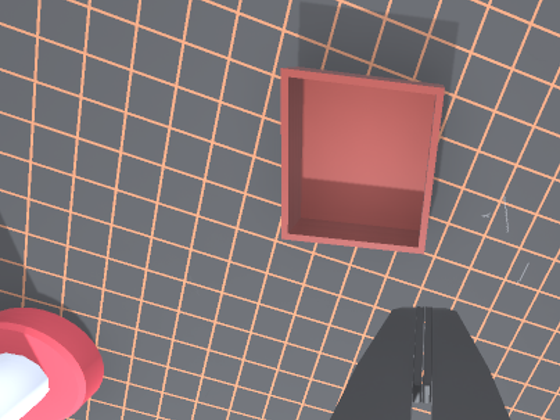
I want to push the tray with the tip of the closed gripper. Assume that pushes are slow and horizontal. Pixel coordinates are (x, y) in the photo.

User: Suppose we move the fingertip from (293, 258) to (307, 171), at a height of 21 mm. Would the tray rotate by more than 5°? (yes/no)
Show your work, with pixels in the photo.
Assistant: In the photo, it goes mostly up.
The center of mass is at (363, 160). Projected to the push's height, it's at (360, 164).
The push's line passes left of the center of mass.
Pushing up, left of the center of mass, turns it clockwise.
Answer: yes
